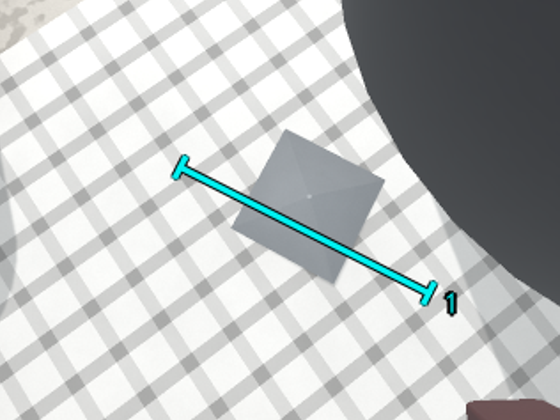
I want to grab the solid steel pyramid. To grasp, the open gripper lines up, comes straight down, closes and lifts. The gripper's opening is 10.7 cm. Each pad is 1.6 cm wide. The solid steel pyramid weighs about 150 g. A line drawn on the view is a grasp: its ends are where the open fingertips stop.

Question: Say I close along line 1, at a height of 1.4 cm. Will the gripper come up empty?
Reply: Yes.
